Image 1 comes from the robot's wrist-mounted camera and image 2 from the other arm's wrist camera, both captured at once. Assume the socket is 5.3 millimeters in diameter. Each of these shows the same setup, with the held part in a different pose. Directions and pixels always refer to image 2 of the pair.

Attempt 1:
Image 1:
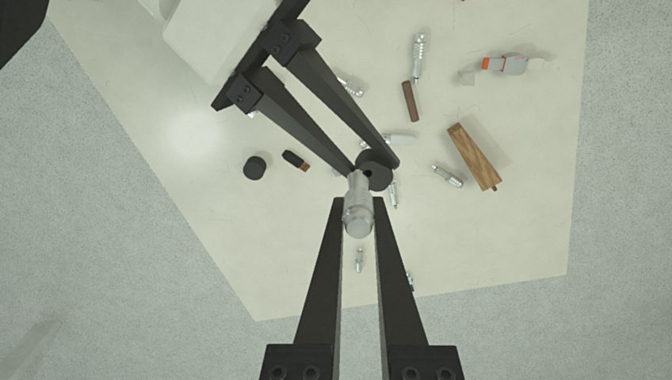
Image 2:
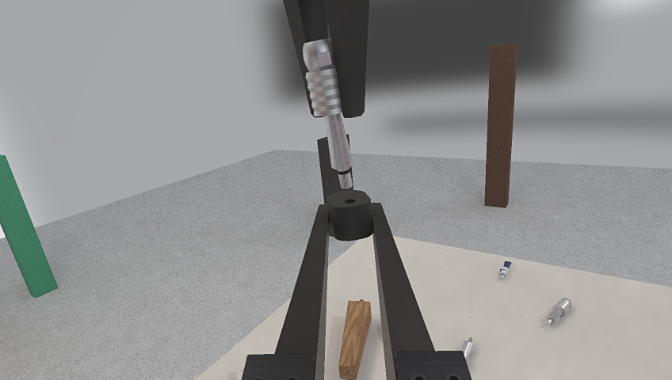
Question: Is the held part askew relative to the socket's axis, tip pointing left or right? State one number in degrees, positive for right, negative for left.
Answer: 5
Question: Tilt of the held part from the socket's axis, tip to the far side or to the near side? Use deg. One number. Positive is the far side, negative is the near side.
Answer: 5

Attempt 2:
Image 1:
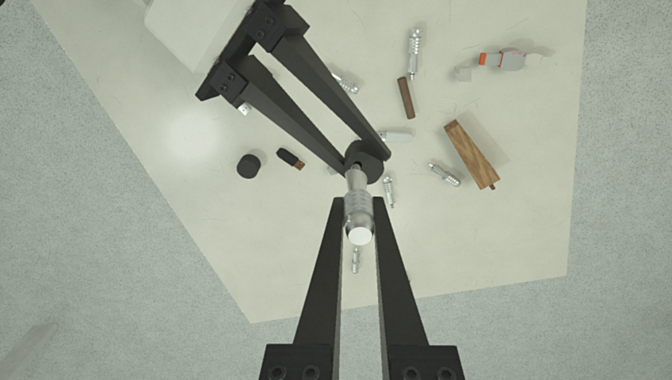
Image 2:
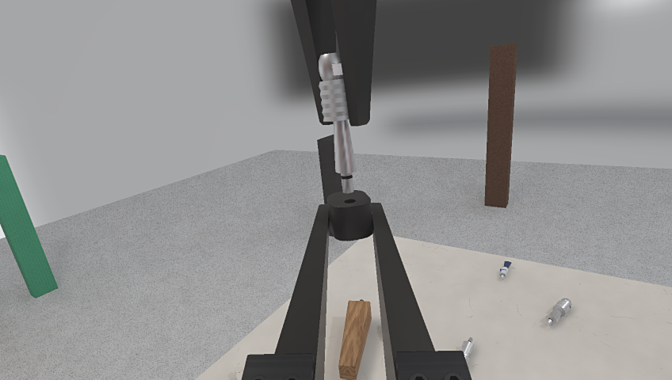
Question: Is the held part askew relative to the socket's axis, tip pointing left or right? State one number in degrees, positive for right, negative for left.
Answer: 1
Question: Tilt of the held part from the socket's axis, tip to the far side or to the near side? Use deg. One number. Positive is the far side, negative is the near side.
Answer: -2

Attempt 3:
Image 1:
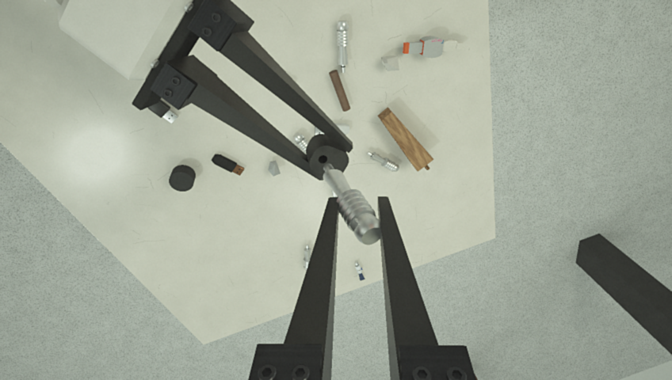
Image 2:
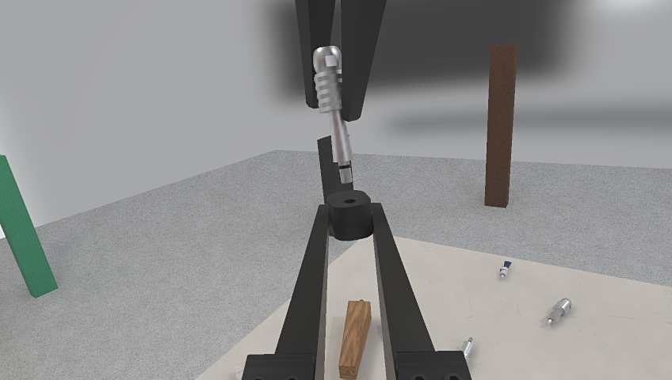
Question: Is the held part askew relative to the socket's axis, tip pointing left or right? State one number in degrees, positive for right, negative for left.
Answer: 3
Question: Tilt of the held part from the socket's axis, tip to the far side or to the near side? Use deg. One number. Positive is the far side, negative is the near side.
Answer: -9
